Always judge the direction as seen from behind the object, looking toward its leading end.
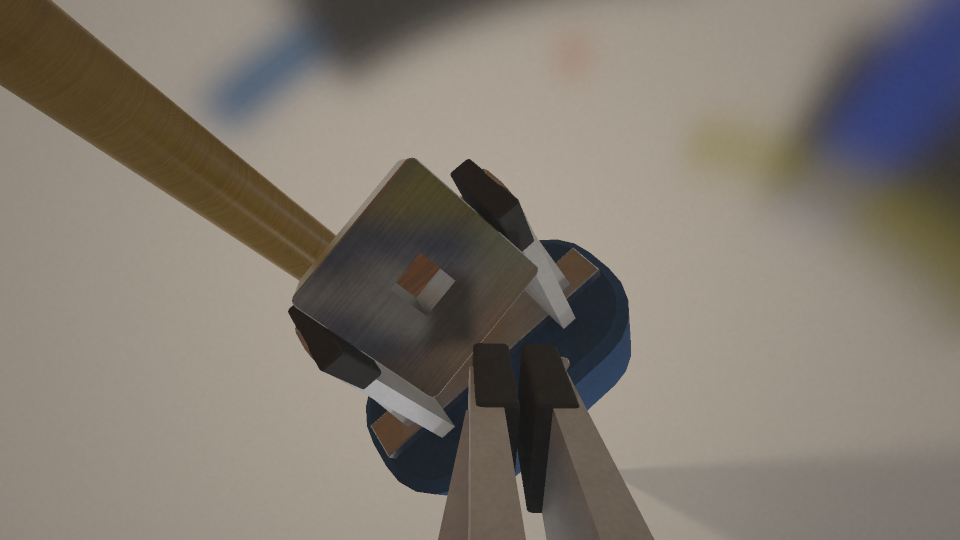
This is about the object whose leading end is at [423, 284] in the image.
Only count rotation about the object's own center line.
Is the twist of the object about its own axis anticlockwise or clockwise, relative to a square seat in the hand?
clockwise
